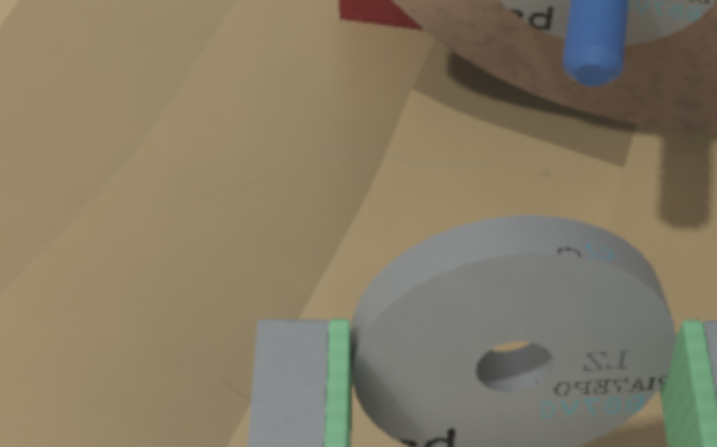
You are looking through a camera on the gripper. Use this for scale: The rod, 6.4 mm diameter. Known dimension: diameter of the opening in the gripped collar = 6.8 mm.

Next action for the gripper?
Swing the gripped collar's back end 15° to the left and 13° away from the viewer, pivoting on its leading end. Move the gripped collar 5 mm to the right and 2 mm away from the viewer. Then push it straight on.
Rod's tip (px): (591, 75)
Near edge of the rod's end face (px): (593, 64)
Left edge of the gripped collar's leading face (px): (350, 335)
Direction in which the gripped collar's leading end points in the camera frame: [-0.08, -0.65, 0.76]
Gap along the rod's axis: 32 mm
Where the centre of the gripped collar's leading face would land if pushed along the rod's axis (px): (544, 58)
